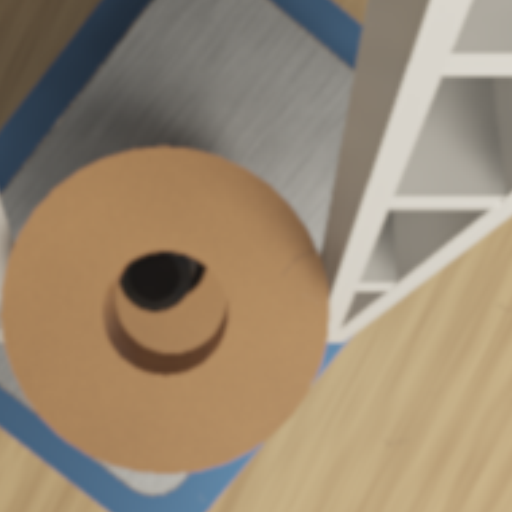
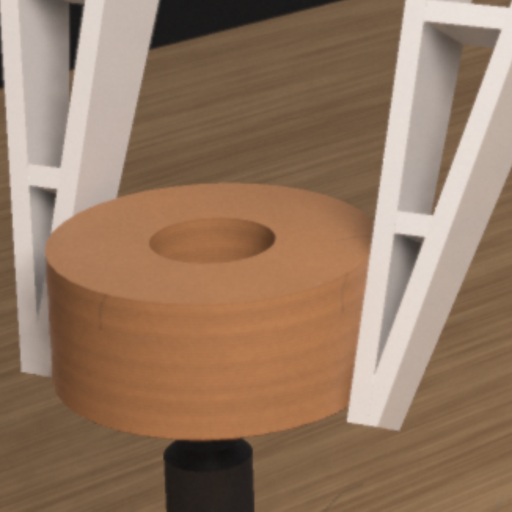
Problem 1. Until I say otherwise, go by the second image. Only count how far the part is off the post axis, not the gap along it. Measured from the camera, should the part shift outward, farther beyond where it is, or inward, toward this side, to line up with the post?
Outward
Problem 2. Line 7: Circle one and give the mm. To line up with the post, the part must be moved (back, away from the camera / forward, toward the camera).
Back, away from the camera, 4 mm
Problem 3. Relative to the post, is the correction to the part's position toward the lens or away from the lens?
Away from the lens
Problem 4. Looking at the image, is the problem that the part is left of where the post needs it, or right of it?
It's right of it.
